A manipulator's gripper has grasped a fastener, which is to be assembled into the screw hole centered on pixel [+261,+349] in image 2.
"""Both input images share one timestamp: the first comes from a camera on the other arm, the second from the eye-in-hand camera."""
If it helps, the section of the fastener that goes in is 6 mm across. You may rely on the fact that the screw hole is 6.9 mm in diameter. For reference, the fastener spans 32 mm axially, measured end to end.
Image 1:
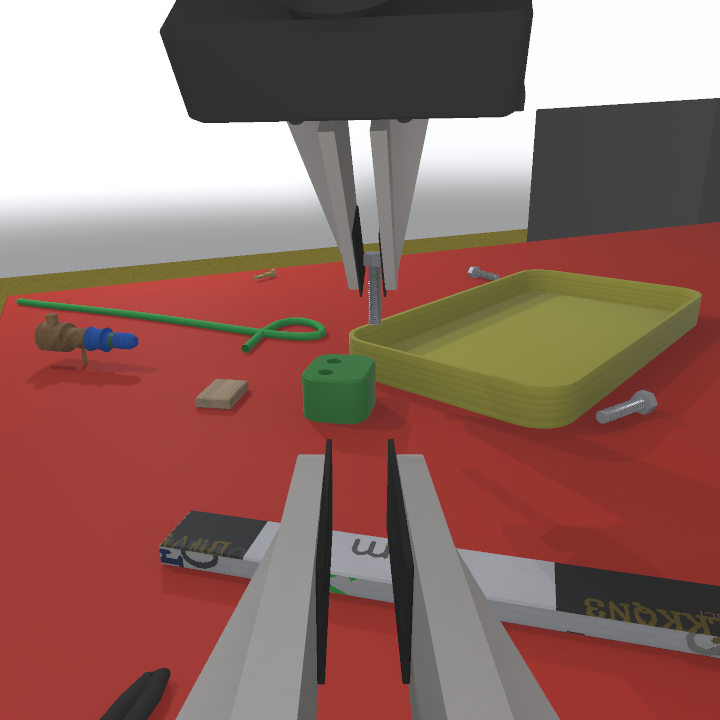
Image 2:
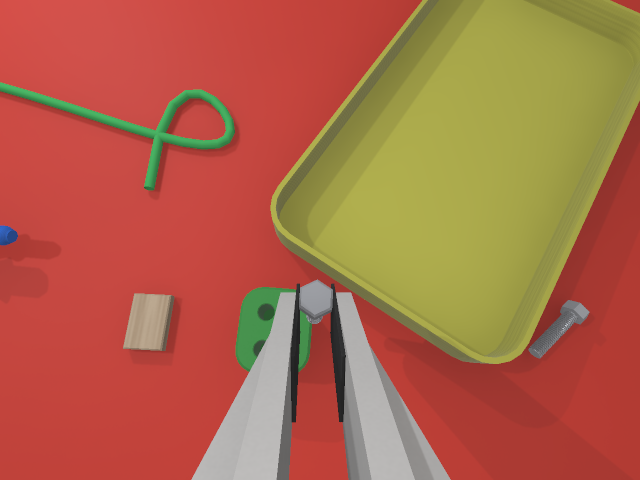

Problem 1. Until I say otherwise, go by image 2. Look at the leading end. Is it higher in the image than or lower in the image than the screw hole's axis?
Higher
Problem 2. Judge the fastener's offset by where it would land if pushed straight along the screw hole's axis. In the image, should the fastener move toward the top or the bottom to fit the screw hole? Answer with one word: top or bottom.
bottom
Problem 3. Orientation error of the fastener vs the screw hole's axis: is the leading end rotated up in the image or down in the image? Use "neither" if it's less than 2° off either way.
Down
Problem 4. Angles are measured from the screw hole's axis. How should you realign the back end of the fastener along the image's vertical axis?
Tilt it down
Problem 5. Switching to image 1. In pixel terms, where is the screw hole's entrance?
[326, 371]
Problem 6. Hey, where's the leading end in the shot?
[374, 323]
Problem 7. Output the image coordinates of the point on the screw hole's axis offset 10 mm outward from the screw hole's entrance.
[325, 351]
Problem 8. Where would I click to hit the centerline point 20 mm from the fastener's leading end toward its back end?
[374, 279]
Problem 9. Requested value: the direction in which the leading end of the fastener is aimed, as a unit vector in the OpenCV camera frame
[0.01, 0.96, 0.29]
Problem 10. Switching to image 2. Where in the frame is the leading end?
[314, 316]
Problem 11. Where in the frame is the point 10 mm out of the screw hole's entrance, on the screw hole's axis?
[258, 349]
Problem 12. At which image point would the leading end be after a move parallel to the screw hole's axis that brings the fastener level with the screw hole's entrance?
[314, 320]
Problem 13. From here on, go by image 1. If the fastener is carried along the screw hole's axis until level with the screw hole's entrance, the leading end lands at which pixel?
[375, 364]
